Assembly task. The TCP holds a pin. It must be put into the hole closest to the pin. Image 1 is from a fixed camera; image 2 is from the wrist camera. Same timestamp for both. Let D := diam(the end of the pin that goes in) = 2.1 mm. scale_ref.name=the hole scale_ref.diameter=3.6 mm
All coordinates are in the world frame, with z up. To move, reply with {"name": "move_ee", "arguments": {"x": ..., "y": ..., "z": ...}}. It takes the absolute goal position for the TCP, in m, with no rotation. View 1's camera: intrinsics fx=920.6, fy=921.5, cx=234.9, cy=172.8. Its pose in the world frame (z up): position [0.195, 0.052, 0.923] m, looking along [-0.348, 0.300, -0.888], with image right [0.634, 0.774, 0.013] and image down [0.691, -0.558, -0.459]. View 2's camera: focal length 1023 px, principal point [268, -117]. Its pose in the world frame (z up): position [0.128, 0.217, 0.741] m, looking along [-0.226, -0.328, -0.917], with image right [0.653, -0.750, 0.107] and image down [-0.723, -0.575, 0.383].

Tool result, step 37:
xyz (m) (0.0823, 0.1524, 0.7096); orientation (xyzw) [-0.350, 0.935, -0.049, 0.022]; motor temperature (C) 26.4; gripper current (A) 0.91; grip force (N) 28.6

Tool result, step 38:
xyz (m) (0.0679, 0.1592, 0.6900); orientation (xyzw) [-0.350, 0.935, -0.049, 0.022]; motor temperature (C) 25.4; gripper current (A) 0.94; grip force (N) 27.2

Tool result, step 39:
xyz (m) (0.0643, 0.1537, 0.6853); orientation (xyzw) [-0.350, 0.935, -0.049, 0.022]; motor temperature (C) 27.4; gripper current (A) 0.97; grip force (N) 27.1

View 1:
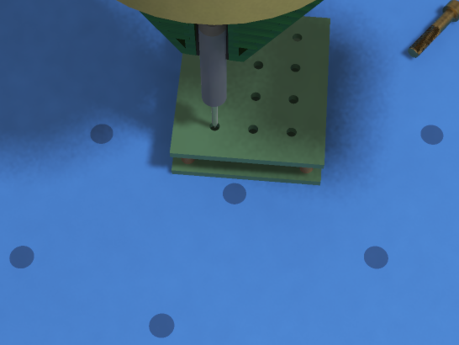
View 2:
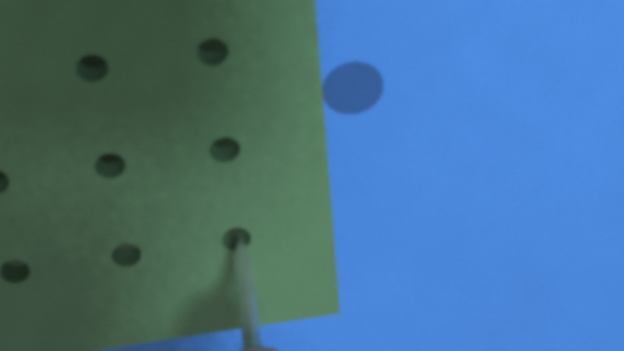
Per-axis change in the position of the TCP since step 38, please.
(-0.0036, -0.0055, -0.0047)

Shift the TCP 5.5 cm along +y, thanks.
{"name": "move_ee", "arguments": {"x": 0.0643, "y": 0.2087, "z": 0.6853}}

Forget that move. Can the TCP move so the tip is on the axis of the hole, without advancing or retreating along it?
{"name": "move_ee", "arguments": {"x": 0.0639, "y": 0.1539, "z": 0.6853}}
